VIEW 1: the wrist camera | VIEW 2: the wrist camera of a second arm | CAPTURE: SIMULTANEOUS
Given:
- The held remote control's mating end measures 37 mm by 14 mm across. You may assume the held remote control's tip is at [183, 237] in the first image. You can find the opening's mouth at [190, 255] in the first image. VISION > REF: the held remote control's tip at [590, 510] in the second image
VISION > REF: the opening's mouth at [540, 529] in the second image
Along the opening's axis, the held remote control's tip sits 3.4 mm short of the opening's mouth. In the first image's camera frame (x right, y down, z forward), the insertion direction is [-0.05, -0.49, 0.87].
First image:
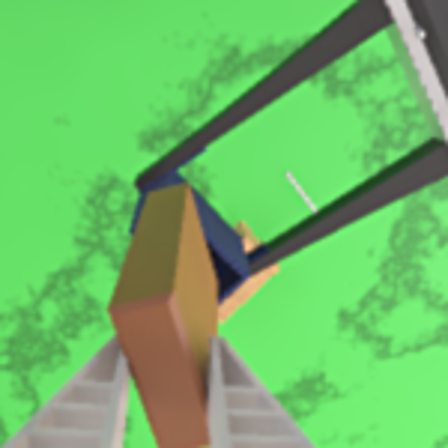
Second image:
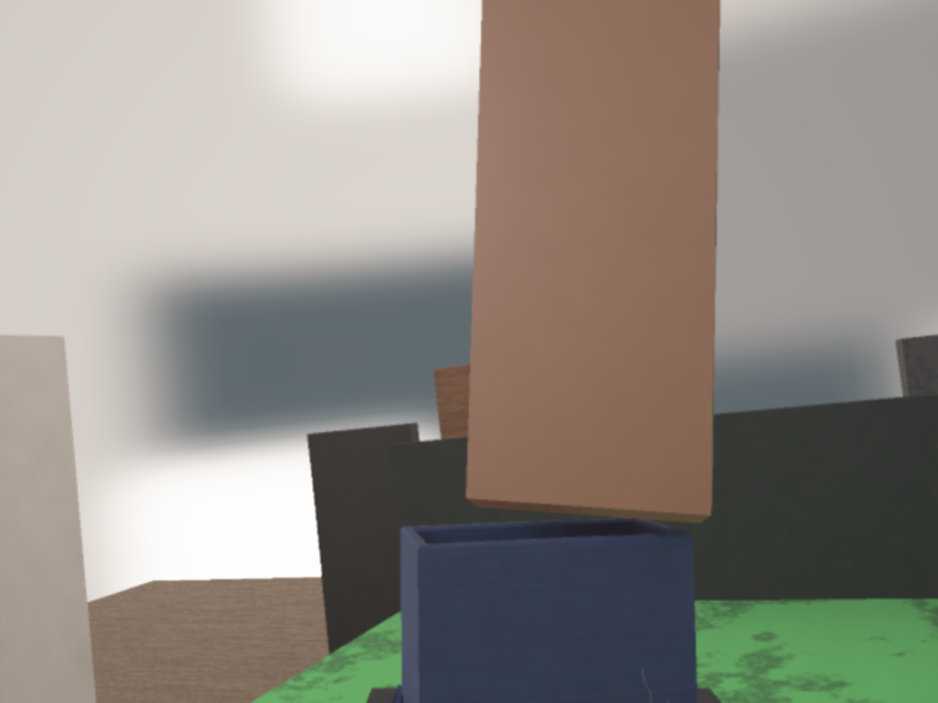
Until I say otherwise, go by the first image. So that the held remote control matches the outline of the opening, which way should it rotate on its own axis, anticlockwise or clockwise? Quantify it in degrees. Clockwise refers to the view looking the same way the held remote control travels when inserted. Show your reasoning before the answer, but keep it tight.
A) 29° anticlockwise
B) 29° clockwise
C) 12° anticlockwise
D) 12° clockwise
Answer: Across its tip, its midline runs from [168, 241] to [199, 233]
Matched to the opening, that would run from [172, 248] to [195, 226]
So it's rolled about 29° clockwise
=> A

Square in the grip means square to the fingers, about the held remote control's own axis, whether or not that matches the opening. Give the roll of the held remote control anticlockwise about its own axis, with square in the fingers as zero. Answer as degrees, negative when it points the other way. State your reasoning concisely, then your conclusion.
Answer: Across its tip, its midline runs from [168, 241] to [199, 233]
Square in the fingers, that would run from [168, 236] to [199, 238]
So it's rolled about 19° anticlockwise
=> 19

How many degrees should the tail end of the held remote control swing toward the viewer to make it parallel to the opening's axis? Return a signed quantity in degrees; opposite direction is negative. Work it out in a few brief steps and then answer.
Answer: If it were straight, the held remote control would be seen about 17° from end-on
It's seen about 15° from end-on
Its tail end leans 17 - 15 = 2° toward the viewer, so its tip points away from the viewer
=> -2

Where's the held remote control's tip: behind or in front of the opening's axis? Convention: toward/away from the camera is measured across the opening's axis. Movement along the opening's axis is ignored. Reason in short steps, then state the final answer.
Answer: The first image: tip at [183, 237], opening at [190, 255]
The second image: tip at [590, 510], opening at [540, 529]
Let g be the gap along the axis, d the offset away from the first image's camera, and s the offset to the right in the first image
s ≈ -2.6 mm
In the first image it looks -6.1 mm out along the axis: 0.32 g + 0.95 d + 0.01 s = -6.1
In the second image it looks 3.1 mm out along the axis: 0.99 g + 0.08 d - 0.13 s = 3.1
Solving: g = 3.4 mm, d = -7.5 mm
=> in front

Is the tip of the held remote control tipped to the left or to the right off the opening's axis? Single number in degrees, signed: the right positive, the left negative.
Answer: 1

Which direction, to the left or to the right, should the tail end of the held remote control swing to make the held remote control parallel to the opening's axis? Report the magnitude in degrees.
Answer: 1° right
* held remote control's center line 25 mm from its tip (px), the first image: [181, 258]
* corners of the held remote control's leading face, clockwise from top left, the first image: [154, 194], [185, 186], [211, 278], [182, 286]
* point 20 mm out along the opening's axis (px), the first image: [190, 274]
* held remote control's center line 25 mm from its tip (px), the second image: [593, 353]
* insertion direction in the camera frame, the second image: [0.01, 1.00, -0.06]
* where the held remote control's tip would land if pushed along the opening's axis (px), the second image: [590, 531]
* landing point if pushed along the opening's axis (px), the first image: [184, 234]
